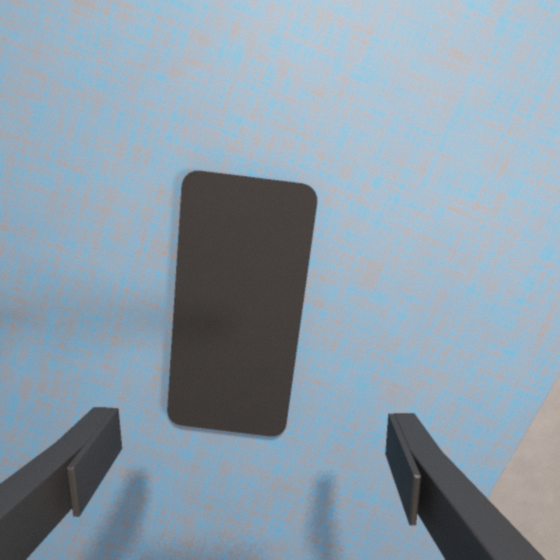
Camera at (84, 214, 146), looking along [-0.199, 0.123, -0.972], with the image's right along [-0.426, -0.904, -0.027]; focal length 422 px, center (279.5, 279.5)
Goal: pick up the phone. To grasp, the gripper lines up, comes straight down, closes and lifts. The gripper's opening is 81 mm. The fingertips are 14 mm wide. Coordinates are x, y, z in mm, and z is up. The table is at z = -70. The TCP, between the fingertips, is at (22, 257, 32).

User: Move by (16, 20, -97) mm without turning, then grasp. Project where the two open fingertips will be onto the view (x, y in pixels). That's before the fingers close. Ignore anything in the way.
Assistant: (145, 312) and (298, 314)

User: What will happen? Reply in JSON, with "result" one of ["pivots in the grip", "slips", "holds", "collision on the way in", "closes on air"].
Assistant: {"result": "collision on the way in"}
